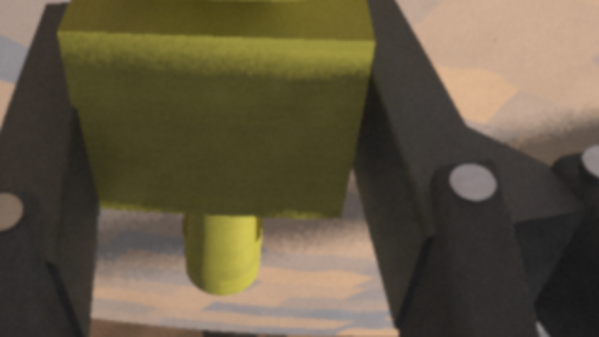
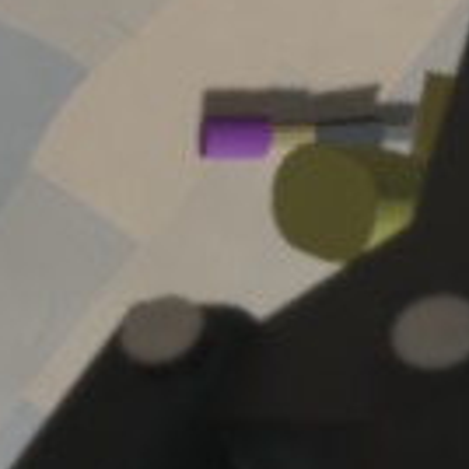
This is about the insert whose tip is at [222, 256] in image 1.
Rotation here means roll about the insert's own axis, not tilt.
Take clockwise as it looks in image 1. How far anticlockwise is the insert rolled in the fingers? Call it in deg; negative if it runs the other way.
-6
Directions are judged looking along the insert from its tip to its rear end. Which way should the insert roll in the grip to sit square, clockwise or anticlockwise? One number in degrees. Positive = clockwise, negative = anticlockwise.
6
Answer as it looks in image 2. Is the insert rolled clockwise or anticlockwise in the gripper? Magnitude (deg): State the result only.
anticlockwise, 6 degrees
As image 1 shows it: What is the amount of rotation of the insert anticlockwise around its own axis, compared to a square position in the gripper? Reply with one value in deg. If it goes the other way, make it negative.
-6
